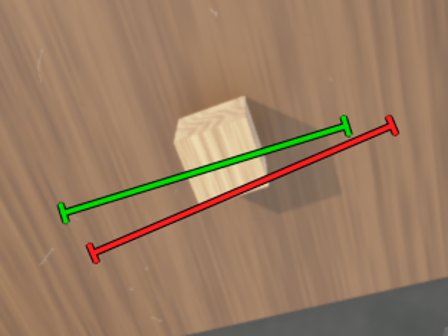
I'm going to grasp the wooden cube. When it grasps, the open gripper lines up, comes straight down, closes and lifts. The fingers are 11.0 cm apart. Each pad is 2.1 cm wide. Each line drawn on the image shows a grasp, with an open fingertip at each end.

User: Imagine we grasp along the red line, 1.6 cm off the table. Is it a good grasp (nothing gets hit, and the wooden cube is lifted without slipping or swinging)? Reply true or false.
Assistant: true
